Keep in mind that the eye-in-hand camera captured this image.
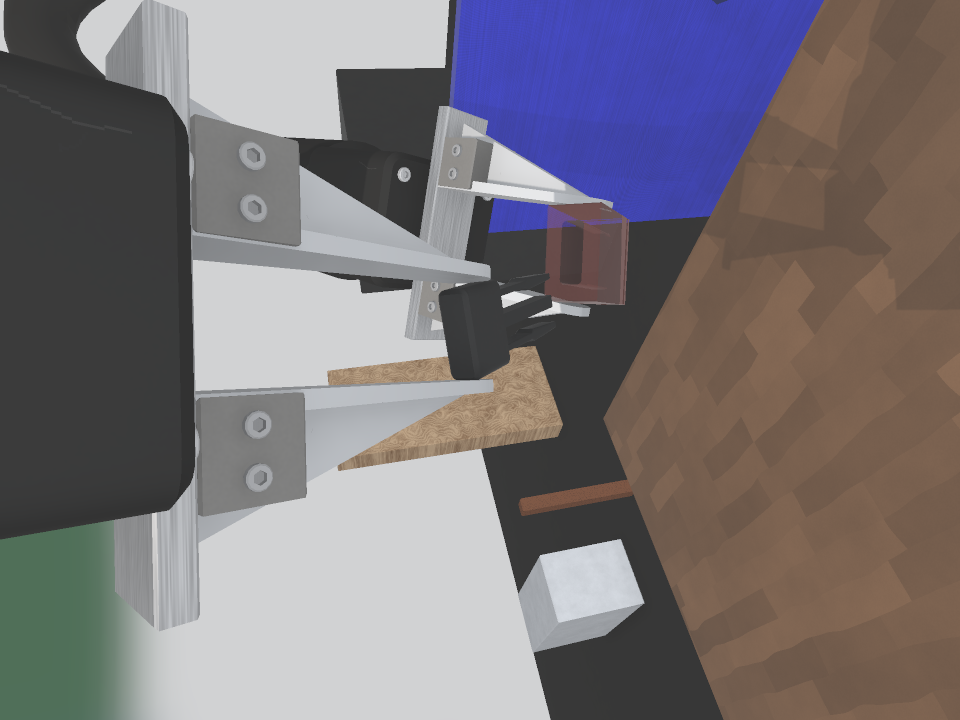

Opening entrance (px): (571,252)
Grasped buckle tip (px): (544,301)
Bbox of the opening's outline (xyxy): [559, 219, 584, 284]
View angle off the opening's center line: 20 degrees
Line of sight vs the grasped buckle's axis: 28 degrees
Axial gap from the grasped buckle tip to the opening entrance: 10.0 mm
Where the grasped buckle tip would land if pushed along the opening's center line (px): (556,302)
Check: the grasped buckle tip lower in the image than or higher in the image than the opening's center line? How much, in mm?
Lower, 15.0 mm
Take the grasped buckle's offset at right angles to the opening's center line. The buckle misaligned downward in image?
Yes
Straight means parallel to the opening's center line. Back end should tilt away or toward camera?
toward
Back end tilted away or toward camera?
away
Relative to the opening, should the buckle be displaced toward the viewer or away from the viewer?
Toward the viewer
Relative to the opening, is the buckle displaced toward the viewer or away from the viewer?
Away from the viewer
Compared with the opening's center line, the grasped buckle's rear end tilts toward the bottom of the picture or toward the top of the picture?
Down
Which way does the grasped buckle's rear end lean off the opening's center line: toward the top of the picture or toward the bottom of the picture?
Down
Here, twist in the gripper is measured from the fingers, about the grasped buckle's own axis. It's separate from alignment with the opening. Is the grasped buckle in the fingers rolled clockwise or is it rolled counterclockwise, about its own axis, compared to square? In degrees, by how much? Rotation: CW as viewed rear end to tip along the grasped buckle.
Clockwise, 1 degree
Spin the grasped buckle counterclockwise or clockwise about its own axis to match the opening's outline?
Clockwise
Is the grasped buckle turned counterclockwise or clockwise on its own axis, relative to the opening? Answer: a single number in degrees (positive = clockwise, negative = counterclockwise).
-5
